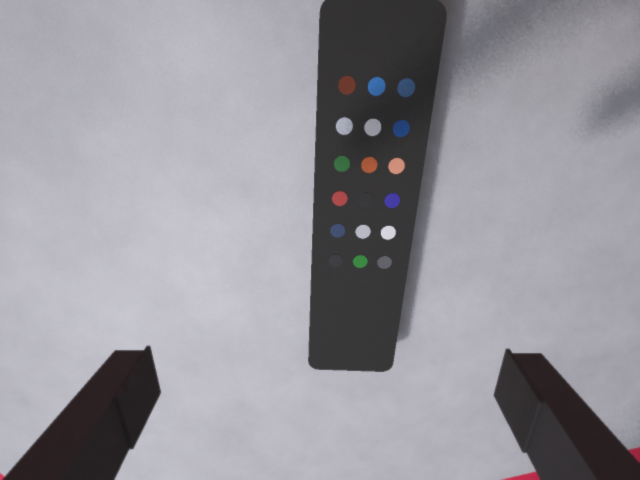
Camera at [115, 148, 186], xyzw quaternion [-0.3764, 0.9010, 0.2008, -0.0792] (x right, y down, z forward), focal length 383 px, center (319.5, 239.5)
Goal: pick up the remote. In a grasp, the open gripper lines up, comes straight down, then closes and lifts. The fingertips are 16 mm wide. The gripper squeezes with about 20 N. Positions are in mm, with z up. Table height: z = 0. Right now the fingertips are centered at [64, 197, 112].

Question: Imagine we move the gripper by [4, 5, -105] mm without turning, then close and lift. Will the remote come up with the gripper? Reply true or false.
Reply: false

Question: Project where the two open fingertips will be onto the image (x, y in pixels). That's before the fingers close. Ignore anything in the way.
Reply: [226, 217] and [399, 218]

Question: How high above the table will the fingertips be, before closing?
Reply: 8 mm

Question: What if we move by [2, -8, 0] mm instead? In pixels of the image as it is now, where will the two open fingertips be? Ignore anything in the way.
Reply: [169, 349] and [521, 351]

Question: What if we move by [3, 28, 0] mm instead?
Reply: [87, 418] and [403, 421]

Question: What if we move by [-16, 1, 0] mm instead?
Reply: [204, 403] and [530, 406]

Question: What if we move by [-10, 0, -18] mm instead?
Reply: [206, 343] and [492, 346]
